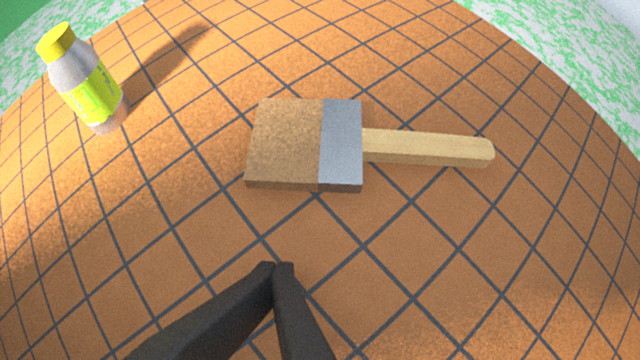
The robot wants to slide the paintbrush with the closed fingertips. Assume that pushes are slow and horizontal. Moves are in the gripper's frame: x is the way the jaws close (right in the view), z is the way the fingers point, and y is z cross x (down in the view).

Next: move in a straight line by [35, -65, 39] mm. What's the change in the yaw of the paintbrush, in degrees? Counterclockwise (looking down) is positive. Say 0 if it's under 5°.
0

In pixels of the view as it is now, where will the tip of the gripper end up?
[339, 158]

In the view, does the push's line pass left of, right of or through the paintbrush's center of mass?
Through it

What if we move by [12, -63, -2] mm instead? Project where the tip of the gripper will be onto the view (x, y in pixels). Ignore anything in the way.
[298, 163]

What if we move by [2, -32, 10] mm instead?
[281, 218]
